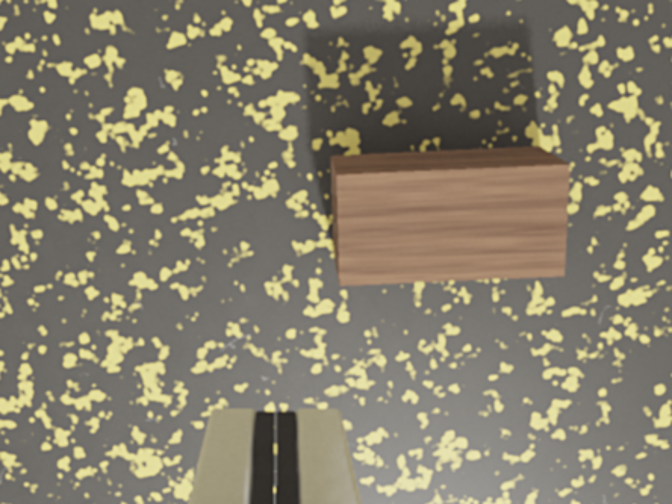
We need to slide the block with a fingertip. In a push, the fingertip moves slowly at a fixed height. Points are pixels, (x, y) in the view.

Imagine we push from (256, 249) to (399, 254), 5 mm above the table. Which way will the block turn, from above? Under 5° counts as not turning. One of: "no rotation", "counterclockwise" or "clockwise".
counterclockwise

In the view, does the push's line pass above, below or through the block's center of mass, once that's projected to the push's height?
Below it
